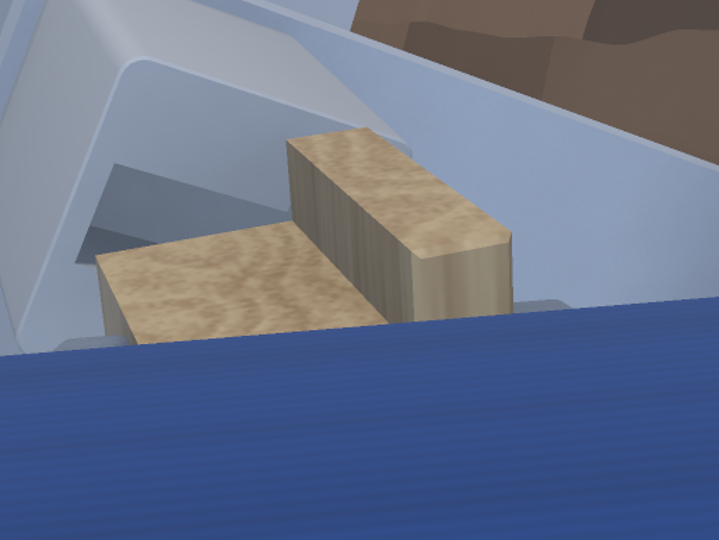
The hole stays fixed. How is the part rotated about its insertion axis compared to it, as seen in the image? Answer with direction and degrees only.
counterclockwise 26.3 degrees

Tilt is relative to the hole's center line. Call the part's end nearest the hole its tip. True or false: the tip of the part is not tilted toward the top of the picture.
True
